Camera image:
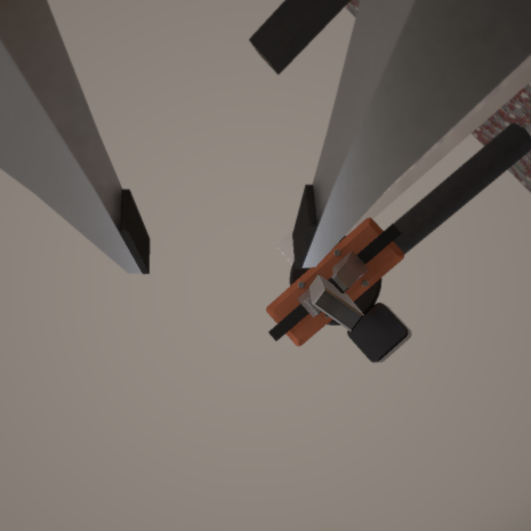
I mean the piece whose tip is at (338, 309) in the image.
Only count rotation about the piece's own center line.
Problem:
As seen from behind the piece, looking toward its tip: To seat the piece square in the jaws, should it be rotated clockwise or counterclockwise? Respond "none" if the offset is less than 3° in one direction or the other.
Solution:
counterclockwise
